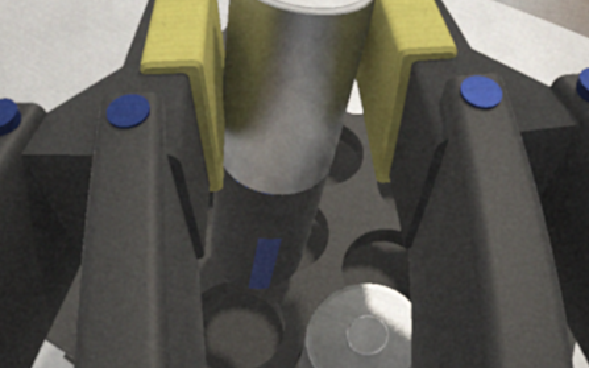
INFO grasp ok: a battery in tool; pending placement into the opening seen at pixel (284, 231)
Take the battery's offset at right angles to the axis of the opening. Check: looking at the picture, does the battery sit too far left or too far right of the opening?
Too far left
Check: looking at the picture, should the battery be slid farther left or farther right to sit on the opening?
Farther right
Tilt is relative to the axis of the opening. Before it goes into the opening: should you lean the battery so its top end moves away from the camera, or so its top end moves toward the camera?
toward
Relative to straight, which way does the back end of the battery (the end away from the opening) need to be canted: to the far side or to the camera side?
Camera side
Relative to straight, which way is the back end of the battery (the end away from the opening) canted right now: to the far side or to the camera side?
Far side
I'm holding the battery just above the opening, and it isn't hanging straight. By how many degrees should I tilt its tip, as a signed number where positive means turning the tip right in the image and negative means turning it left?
7°
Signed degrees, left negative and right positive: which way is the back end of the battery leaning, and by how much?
+7°
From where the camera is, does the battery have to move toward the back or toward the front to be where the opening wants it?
back
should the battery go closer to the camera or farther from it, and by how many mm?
farther from the camera, 9 mm
